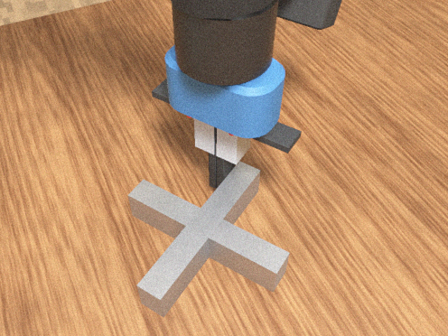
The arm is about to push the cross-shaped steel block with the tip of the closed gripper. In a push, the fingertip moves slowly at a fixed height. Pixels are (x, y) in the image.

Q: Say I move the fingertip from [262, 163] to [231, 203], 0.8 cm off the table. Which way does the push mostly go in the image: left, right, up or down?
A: down

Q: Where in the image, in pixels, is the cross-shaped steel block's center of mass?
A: [204, 232]

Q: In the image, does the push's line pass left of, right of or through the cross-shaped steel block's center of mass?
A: Through it

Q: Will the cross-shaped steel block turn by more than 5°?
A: No
